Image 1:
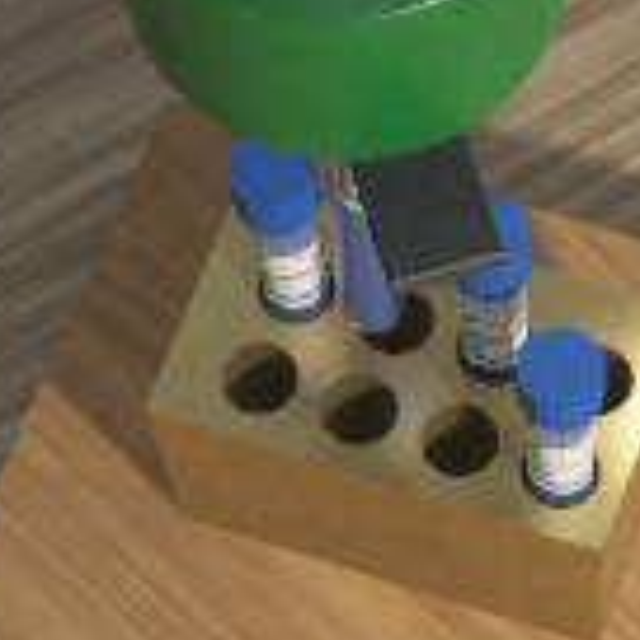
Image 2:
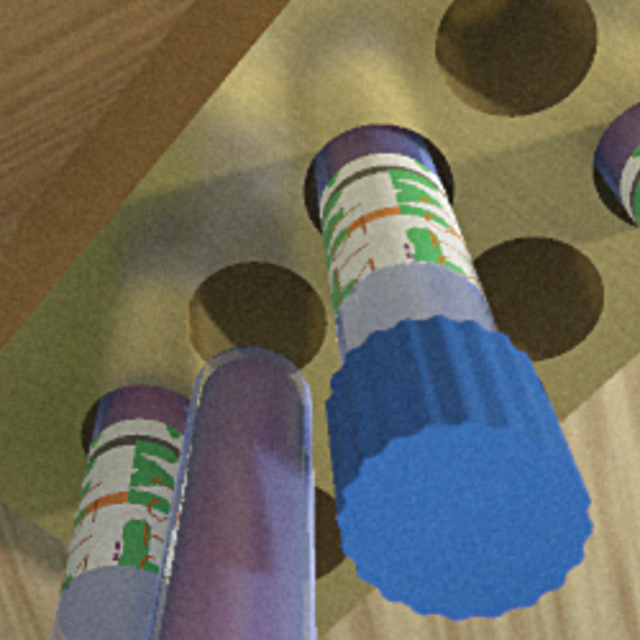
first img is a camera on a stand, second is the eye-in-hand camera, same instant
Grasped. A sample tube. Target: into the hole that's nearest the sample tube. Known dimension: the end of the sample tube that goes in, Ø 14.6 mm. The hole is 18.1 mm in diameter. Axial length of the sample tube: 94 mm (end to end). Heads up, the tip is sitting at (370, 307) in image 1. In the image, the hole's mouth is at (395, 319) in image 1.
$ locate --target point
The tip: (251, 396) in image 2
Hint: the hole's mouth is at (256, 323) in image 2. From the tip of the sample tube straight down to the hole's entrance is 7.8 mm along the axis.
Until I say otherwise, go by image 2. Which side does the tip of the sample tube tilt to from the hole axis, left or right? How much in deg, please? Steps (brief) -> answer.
Tip at (251, 396)
30 mm back along its center line: (236, 574)
If it were straight, that would be at (252, 602)
The difference has a component of 15.7 px left
At about 10.56 px/mm, that's 15.7 / 10.56 = 1.5 mm
Its tail end leans asin(1.5 / 30) = 3° that way, so its tip points right
Answer: right, 3°
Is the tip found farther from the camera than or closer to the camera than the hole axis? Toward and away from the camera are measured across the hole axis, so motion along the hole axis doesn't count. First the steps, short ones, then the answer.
Image 2: tip at (251, 396), hole at (256, 323)
Image 1: tip at (370, 307), hole at (395, 319)
Let g be the gap along the axis, d the offset away from image 2's camera, and s the offset to the right in image 2
s ≈ -0.6 mm
In image 2 it looks 8.7 mm out along the axis: 0.56 g + 0.83 d = 8.7
In image 1 it looks -5.2 mm across the axis (right is positive): -0.98 d + 0.19 s = -5.2
Solving: g = 7.8 mm, d = 5.2 mm
Answer: farther
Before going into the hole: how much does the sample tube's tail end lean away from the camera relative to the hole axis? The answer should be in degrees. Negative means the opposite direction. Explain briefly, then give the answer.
If it were straight, the sample tube would be seen about 38° from end-on
It's seen about 32° from end-on
Its tail end leans 38 - 32 = 6° closer to the camera, so its tip points farther from the camera
Answer: -6
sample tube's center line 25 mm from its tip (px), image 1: (371, 244)
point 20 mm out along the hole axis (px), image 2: (257, 429)
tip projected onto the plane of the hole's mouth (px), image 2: (251, 357)
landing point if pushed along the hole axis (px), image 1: (372, 323)
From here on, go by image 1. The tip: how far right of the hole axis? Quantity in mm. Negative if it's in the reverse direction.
-5.2
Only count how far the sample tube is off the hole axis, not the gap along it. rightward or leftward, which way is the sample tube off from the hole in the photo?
leftward
